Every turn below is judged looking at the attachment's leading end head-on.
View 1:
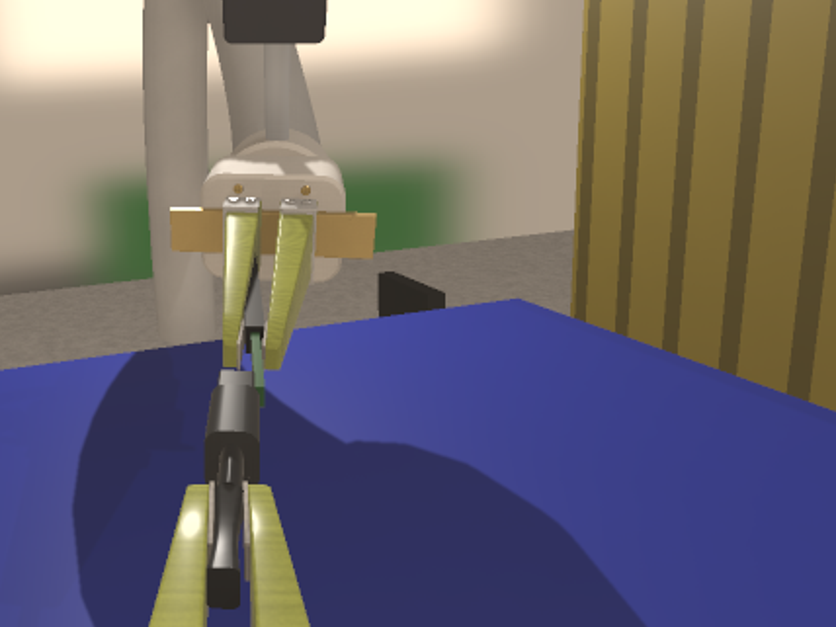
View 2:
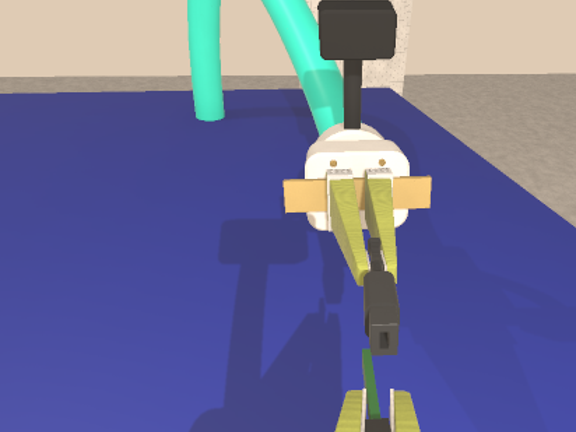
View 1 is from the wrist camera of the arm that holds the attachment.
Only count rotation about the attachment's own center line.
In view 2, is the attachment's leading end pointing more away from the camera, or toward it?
Toward

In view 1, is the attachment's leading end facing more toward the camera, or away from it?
Away

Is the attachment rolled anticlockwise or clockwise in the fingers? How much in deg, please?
0°
